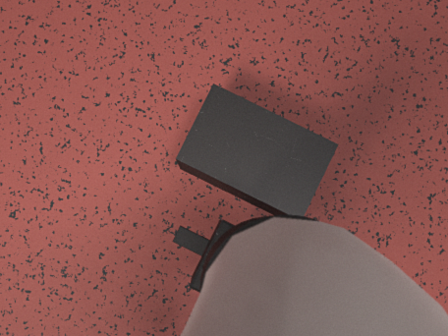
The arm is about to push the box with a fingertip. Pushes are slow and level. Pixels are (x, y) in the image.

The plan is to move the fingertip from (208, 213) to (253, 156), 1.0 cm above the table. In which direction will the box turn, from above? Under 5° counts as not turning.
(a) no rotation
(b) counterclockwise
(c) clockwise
a
